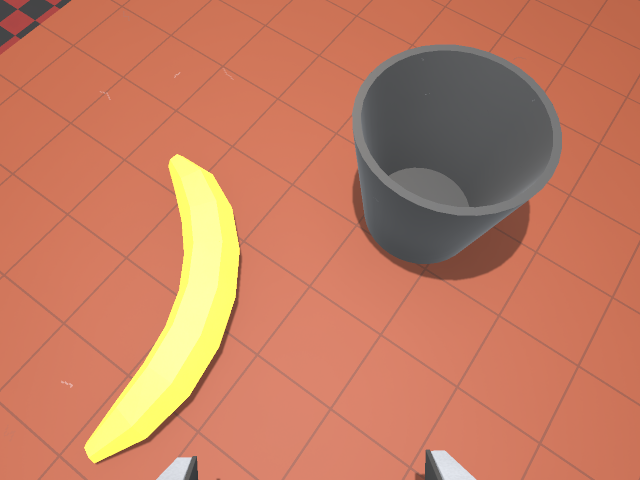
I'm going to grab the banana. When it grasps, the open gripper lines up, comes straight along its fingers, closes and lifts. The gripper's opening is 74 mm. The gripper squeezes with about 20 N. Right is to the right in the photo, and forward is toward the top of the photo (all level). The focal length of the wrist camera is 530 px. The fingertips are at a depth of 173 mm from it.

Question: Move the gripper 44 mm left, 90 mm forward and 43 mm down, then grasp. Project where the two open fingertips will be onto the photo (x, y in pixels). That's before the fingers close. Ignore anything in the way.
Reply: (138, 264) and (297, 262)

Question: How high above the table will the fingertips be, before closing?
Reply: 13 mm

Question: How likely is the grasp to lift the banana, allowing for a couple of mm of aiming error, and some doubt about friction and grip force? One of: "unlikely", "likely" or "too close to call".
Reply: likely

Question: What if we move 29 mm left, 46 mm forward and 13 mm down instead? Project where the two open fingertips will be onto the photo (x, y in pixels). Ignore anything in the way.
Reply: (138, 340) and (332, 336)

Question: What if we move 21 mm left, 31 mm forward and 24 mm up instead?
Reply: (123, 359) and (365, 354)

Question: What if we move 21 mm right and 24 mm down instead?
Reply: (266, 473) and (467, 467)
